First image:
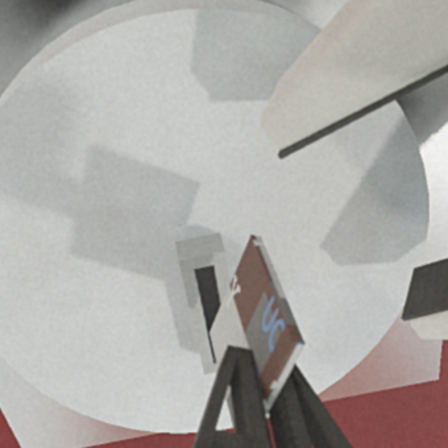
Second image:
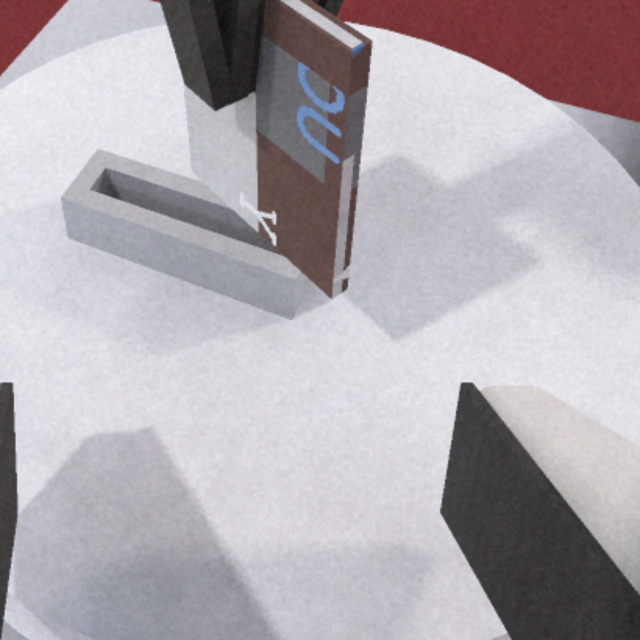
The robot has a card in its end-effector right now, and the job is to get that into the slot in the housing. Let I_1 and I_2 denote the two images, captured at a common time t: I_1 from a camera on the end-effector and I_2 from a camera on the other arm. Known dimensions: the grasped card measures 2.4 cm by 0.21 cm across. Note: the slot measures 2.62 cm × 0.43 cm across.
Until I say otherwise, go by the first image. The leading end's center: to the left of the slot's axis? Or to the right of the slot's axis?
Right

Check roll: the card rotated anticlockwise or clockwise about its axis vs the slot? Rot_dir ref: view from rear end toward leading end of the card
Clockwise

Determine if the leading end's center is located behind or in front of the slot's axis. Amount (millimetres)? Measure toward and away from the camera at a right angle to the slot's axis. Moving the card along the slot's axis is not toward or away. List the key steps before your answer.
The first image: leading end at (233, 286), slot at (213, 317)
The second image: leading end at (264, 228), slot at (190, 209)
Let g be the gap along the axis, d the offset away from the first image's camera, and s the offset to the right in the first image
s ≈ 5.4 mm
In the first image it looks -5.2 mm out along the axis: 0.59 g + 0.81 d - 0.03 s = -5.2
In the second image it looks 8.1 mm across the axis (right is positive): -0.91 d - 0.42 s = 8.1
Solving: g = 7.1 mm, d = -11.4 mm
=> In front, 11.4 mm

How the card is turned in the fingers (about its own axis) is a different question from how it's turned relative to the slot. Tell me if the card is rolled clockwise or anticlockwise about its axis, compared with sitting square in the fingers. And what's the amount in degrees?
0°
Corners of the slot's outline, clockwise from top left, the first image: (193, 269), (214, 264), (231, 360), (213, 364)
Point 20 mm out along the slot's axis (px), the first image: (225, 376)
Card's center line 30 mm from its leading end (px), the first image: (266, 391)
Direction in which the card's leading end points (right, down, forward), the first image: [-0.11, -0.67, 0.74]
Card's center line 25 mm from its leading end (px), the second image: (262, 45)
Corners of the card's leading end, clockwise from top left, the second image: (191, 173), (206, 164), (347, 290), (331, 300)
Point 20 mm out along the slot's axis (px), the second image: (186, 82)
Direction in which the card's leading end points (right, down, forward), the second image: [0.14, 0.61, 0.78]
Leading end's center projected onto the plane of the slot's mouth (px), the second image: (261, 268)
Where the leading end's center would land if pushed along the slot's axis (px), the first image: (228, 268)
